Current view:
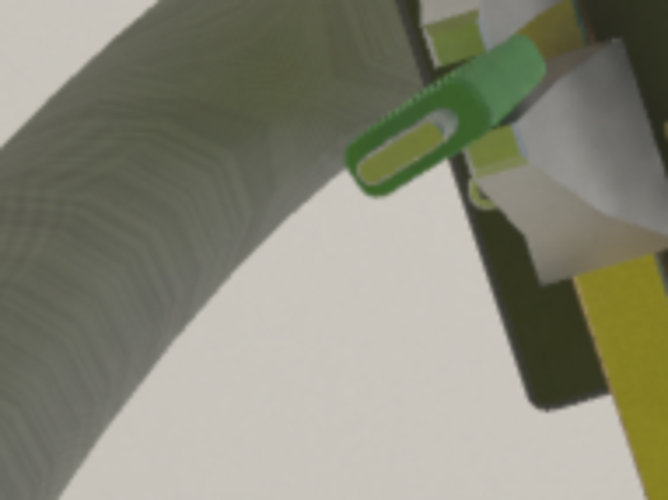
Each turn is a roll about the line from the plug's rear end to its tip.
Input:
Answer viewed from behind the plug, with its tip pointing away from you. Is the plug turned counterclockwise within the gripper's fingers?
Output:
no

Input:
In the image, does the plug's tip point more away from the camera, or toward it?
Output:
toward

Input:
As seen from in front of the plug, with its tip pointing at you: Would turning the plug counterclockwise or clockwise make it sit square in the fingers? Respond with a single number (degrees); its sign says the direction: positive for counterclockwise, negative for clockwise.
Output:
-15
